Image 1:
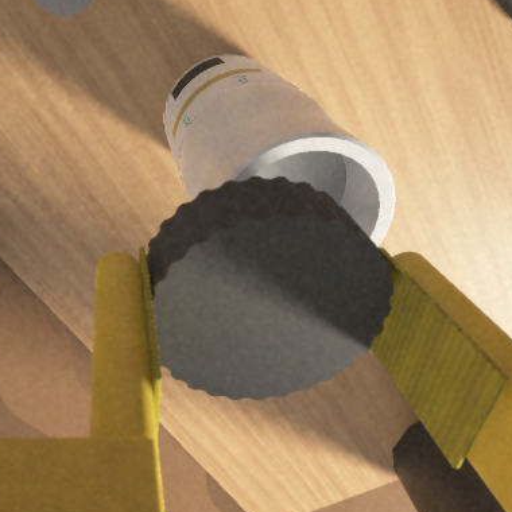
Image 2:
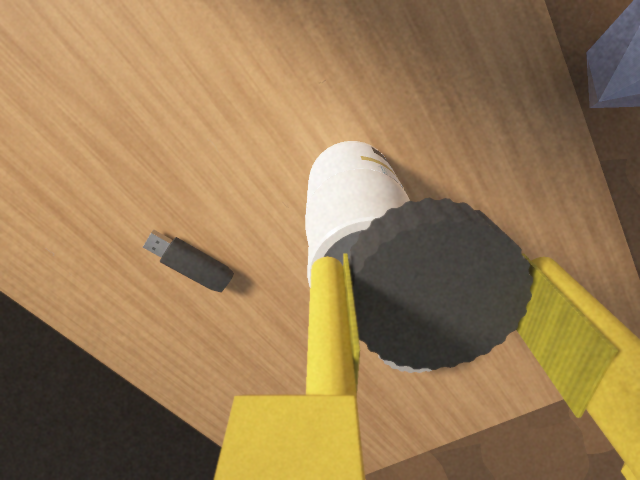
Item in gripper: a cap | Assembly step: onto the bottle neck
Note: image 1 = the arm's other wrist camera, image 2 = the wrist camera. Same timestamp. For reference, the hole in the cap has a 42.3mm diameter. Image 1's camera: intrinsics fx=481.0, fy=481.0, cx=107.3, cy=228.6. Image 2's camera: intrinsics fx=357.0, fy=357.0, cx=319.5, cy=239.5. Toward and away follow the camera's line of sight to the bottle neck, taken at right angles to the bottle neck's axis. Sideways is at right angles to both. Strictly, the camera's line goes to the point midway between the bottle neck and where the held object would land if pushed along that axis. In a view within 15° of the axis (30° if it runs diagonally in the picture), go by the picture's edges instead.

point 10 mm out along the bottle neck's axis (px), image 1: [319, 243]
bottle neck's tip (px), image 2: [370, 275]
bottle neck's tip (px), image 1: [302, 221]
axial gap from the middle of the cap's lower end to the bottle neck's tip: 10 mm
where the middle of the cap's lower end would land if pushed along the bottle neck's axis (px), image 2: [416, 255]
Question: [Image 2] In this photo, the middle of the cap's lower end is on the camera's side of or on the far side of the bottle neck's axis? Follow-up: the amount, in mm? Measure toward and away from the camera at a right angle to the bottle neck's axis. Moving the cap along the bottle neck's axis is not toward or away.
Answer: camera's side, 2 mm
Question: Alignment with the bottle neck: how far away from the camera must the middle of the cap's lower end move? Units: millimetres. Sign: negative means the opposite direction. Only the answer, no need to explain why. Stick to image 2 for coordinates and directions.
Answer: 2
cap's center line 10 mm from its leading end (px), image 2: [433, 292]
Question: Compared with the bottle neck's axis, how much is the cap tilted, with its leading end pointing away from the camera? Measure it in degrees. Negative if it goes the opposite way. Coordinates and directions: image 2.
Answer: 3
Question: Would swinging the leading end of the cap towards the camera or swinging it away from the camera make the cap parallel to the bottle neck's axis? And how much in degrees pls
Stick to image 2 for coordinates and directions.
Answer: towards, 3 deg
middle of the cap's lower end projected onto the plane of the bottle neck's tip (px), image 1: [237, 249]
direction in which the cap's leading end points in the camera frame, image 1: [-0.01, -0.52, 0.85]
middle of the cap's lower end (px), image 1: [247, 272]
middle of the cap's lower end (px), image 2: [424, 272]
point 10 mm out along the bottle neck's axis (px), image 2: [374, 293]
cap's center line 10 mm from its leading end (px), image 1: [260, 302]
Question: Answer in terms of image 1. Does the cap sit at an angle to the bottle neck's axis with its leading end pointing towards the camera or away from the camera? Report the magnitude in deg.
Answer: towards, 2 deg
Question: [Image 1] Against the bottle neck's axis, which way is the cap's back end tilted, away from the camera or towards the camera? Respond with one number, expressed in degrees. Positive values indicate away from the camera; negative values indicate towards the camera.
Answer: 2
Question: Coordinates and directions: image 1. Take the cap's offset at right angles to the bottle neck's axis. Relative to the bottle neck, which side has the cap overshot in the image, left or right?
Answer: Left
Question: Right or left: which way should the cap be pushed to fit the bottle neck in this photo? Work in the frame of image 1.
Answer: It should be pushed to the right.
